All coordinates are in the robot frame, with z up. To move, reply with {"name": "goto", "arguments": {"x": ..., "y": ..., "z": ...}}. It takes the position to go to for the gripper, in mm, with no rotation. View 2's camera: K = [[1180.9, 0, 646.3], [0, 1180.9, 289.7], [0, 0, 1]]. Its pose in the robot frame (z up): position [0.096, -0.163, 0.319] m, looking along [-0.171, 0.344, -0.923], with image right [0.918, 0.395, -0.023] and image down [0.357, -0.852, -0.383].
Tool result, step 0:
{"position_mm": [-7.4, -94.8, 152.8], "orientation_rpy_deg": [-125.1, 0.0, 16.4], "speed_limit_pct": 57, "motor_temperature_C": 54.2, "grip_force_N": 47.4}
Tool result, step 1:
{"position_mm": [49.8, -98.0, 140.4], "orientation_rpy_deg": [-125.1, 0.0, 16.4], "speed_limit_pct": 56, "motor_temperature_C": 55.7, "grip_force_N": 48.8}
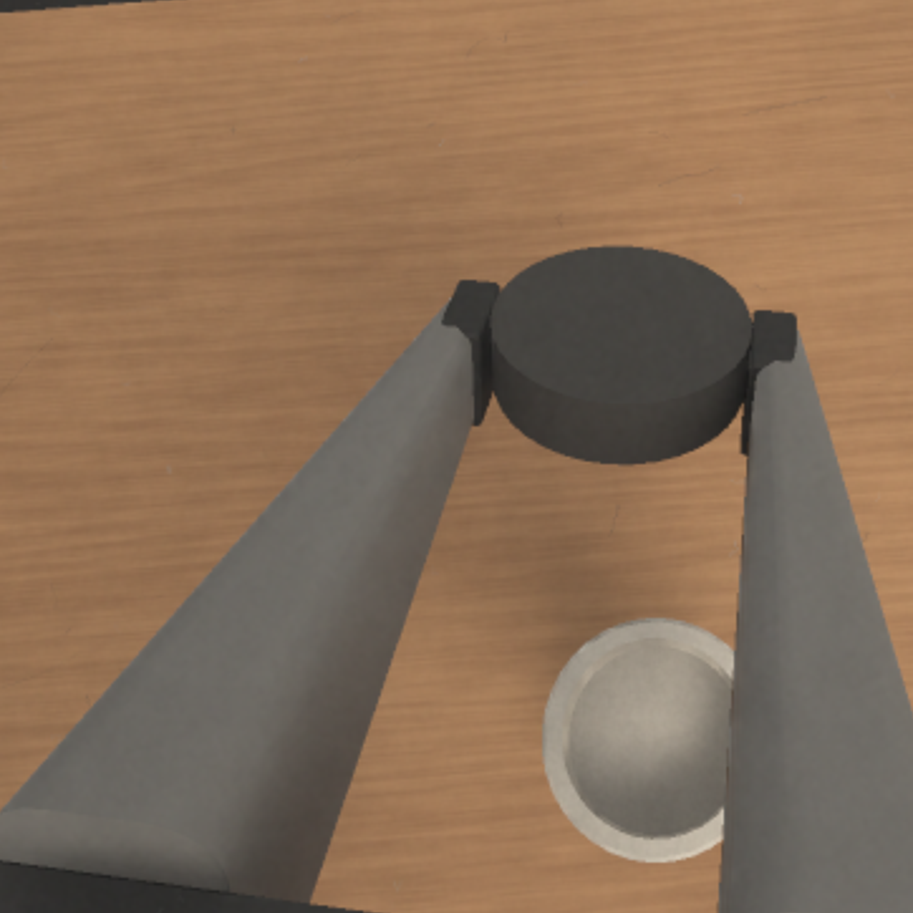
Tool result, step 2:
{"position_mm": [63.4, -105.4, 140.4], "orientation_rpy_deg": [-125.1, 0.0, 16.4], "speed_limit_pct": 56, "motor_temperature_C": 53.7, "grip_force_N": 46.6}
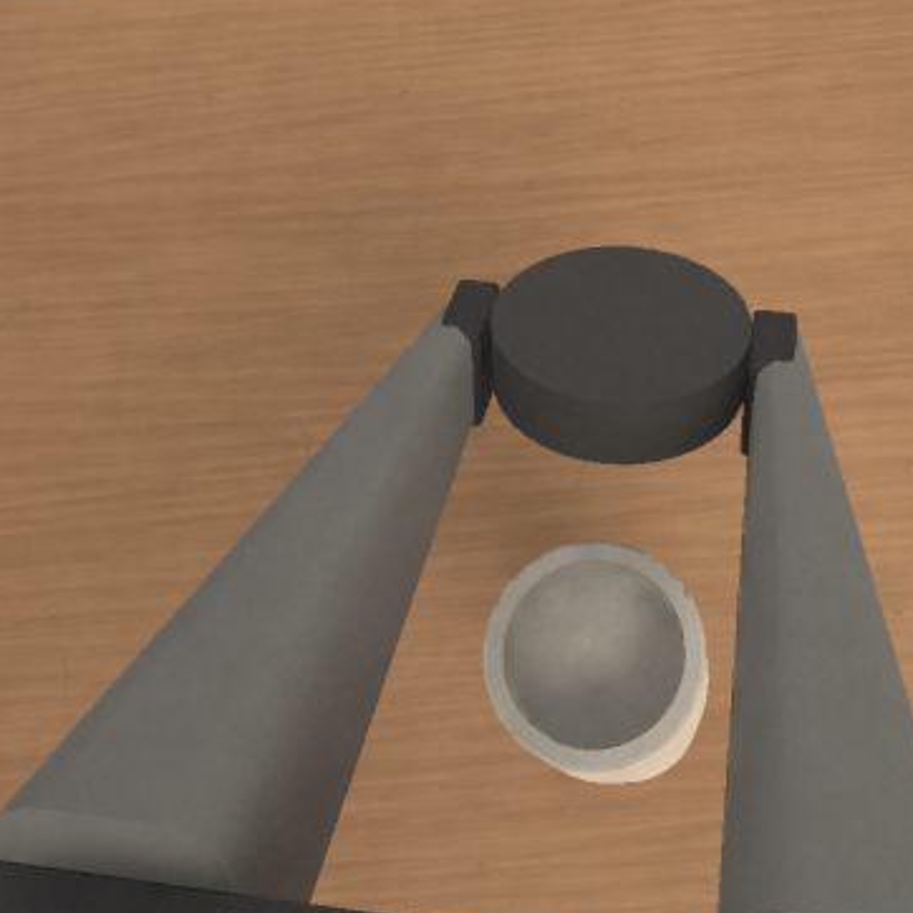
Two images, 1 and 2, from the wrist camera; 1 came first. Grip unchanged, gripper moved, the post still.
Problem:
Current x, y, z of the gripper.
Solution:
[63.4, -105.4, 140.4]
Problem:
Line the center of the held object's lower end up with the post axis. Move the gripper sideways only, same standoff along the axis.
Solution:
{"name": "goto", "arguments": {"x": 75.9, "y": -144.8, "z": 140.4}}
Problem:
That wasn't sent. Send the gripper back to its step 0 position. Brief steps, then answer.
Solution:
Now at [63.4, -105.4, 140.4]
Move by [-70.8, 10.6, 12.4]
x: 63.4 - 70.8 = -7.4
y: -105.4 + 10.6 = -94.8
z: 140.4 + 12.4 = 152.8
So: {"name": "goto", "arguments": {"x": -7.4, "y": -94.8, "z": 152.8}}
